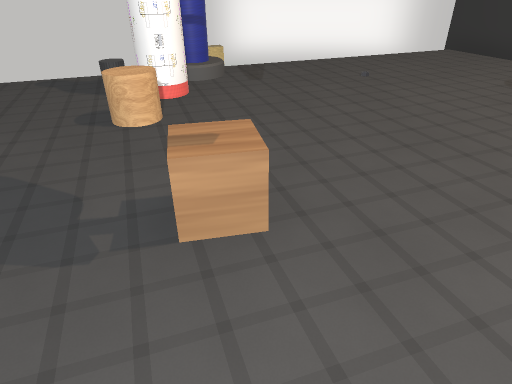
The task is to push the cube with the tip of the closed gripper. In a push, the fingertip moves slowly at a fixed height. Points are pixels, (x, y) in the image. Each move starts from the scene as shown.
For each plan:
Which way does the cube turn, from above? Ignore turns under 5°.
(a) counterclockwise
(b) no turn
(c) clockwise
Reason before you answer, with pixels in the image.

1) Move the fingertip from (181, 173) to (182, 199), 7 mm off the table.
Center of mass: (217, 176)
Looking along the push, its line passes 20 mm right of the center of mass.
Pushing on the right turns it counterclockwise.
Answer: a

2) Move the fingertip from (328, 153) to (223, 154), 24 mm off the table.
Center of mass: (217, 176)
Looking along the push, its line passes 26 mm right of the center of mass.
Pushing on the right turns it counterclockwise.
Answer: a
